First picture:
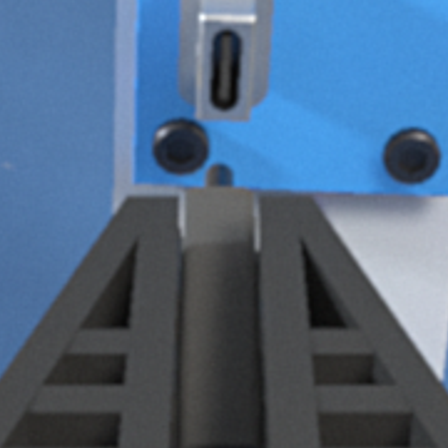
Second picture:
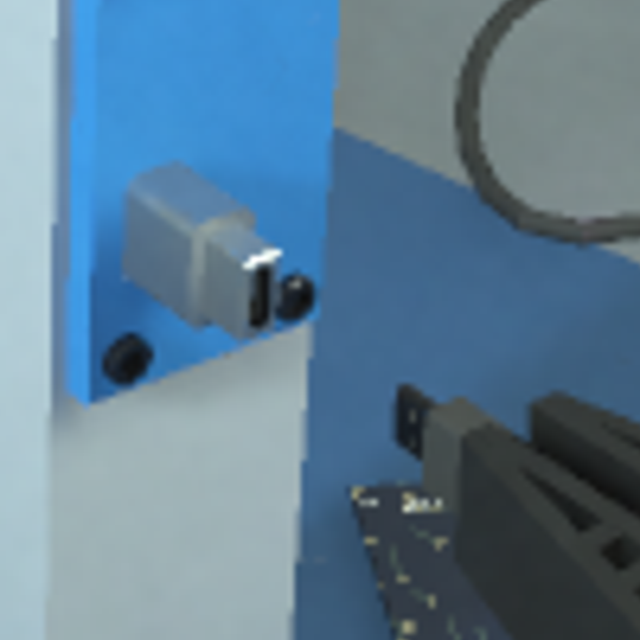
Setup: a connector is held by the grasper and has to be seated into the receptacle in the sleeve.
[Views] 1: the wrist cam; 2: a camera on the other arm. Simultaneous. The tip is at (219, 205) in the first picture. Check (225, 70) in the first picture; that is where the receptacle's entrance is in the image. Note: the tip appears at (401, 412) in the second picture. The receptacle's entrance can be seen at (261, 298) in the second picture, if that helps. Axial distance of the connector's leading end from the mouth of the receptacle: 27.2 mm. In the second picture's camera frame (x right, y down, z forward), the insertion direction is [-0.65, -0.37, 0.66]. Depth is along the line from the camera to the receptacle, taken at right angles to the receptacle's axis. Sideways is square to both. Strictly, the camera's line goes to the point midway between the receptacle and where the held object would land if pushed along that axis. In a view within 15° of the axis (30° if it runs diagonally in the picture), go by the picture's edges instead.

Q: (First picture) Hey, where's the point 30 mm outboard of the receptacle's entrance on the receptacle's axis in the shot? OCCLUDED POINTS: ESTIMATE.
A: (226, 211)
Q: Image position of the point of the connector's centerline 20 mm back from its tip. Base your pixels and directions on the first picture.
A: (219, 325)
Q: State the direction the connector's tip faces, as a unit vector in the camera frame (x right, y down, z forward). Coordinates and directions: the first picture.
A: [0.00, -0.52, 0.85]
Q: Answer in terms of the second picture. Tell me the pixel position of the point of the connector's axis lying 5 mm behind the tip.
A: (429, 433)
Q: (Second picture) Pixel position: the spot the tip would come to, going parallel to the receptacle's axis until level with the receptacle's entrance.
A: (257, 305)
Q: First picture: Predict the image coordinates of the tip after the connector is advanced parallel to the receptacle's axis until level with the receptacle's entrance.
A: (219, 78)
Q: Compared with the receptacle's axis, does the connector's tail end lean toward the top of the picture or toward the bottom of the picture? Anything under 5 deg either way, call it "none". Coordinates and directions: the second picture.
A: none
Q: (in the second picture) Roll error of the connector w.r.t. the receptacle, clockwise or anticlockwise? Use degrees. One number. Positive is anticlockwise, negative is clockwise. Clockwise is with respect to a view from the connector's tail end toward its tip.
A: +3
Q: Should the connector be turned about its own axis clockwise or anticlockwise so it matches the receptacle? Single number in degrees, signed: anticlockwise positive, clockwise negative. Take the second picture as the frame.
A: -3
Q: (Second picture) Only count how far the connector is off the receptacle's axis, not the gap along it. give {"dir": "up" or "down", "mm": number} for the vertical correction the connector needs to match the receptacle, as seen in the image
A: {"dir": "up", "mm": 1}
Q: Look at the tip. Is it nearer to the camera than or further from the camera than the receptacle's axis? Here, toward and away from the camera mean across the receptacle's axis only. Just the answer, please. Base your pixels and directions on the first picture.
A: Further
